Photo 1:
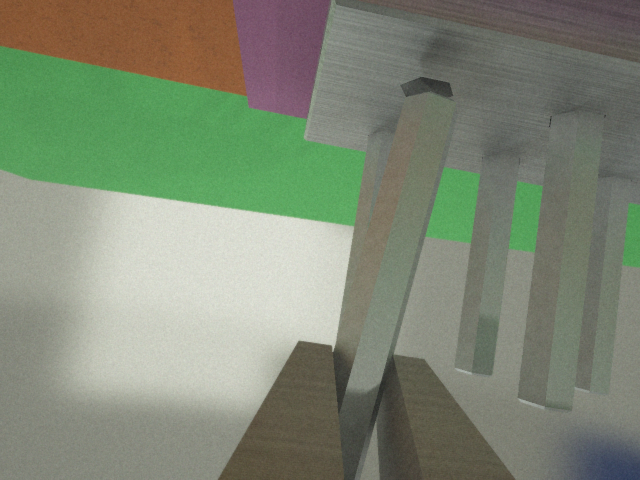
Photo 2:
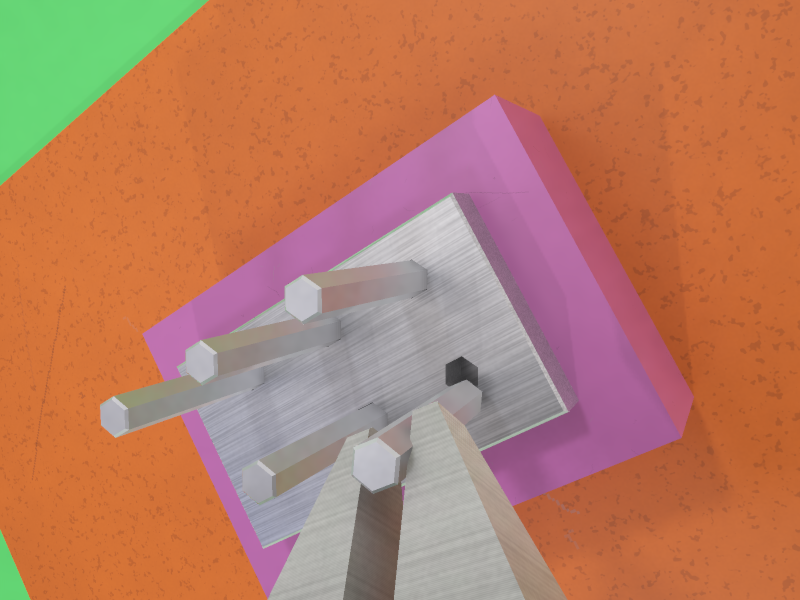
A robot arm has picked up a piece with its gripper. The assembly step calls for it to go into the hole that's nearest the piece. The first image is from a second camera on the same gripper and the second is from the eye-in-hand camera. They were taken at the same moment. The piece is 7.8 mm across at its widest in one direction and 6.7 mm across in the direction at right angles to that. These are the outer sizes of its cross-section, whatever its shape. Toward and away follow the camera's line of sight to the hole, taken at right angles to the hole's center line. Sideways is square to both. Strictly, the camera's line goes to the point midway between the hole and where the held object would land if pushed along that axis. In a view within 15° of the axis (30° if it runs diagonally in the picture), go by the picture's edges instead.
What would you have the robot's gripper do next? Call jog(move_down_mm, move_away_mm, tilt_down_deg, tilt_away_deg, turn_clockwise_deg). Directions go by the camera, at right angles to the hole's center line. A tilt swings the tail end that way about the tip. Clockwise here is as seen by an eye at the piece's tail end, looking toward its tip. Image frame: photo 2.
jog(-4.2, -0.2, -1, 7, -4)
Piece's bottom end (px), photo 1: [432, 104]
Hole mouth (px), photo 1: [426, 90]
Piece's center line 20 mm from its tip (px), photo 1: [393, 244]
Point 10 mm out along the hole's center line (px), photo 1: [417, 156]
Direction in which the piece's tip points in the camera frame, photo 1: [0.28, -0.95, 0.10]
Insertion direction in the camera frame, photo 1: [0.16, -0.98, 0.09]
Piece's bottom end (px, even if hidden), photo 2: [465, 398]
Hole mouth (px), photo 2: [461, 375]
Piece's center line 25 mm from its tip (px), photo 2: [429, 425]
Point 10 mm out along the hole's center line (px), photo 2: [443, 385]
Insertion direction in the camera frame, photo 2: [0.41, -0.11, 0.90]
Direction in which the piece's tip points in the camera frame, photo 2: [0.31, -0.06, 0.95]
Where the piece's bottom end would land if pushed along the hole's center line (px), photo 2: [471, 394]
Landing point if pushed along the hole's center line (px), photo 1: [436, 77]

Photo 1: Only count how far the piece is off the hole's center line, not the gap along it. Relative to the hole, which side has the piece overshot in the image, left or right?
Right

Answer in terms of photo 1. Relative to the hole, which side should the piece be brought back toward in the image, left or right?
Left

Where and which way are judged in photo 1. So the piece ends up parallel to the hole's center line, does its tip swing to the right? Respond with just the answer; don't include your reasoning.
No
